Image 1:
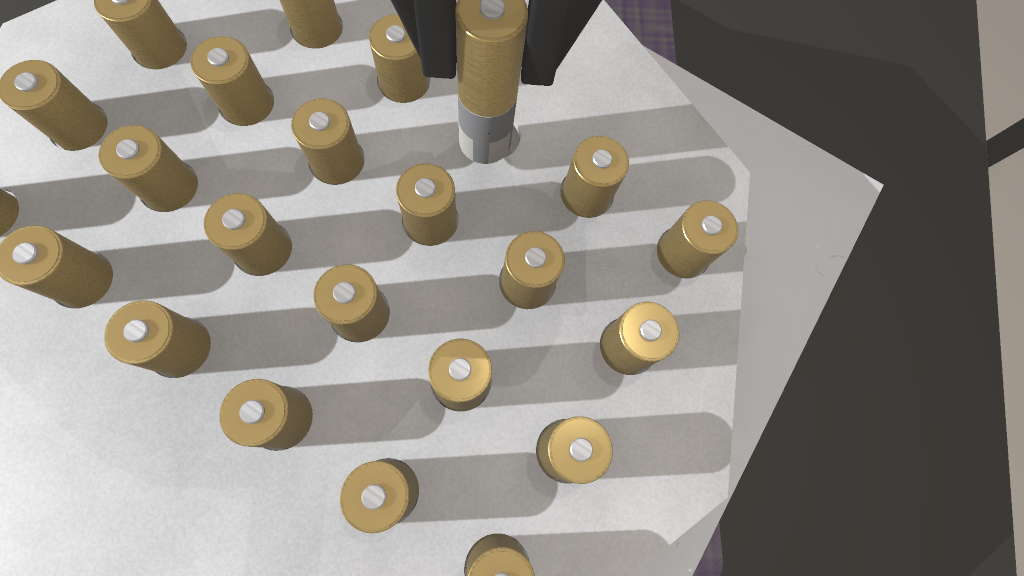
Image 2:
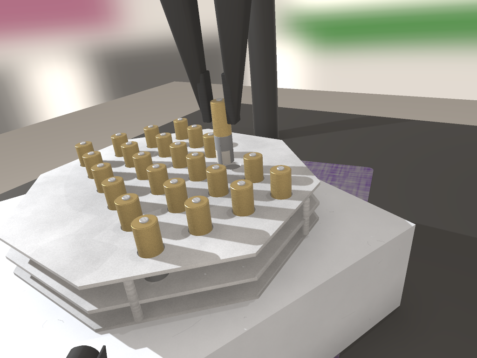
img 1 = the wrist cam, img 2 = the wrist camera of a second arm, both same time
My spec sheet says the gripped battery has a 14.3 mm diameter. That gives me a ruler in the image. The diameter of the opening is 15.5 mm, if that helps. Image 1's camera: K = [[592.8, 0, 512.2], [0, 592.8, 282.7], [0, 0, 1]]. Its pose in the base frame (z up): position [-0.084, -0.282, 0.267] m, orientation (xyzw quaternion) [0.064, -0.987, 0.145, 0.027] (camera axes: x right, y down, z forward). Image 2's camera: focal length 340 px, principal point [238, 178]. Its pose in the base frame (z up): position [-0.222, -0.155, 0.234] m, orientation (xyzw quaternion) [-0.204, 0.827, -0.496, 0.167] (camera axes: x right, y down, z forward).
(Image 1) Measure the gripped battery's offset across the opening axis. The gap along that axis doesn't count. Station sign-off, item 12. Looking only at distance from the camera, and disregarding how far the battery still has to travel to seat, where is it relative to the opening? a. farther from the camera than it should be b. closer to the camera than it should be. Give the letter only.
b

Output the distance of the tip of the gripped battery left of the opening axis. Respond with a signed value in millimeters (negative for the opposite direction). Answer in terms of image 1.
2

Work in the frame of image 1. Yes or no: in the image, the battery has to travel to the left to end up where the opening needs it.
No

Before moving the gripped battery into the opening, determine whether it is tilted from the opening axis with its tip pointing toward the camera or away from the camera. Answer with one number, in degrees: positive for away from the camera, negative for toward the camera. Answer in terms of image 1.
0

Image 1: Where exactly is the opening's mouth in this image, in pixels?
[493, 135]

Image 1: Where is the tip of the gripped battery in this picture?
[485, 141]

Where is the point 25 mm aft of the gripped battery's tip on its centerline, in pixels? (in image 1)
[487, 86]

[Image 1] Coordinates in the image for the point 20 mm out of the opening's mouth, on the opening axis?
[497, 94]

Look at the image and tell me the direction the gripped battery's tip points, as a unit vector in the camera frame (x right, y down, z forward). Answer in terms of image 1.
[-0.07, 0.28, 0.96]

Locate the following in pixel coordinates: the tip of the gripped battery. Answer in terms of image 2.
[225, 161]

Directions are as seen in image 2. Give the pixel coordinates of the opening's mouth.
[231, 165]

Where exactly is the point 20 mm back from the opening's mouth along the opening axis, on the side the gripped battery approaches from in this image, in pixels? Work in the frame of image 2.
[229, 143]

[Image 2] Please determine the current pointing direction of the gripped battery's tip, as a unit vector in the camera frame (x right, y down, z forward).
[0.07, 0.89, 0.45]

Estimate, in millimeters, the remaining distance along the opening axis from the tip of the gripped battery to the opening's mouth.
6 mm

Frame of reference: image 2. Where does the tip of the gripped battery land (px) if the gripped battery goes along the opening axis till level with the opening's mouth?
[226, 168]

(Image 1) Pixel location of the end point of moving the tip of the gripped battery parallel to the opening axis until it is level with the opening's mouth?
[484, 152]
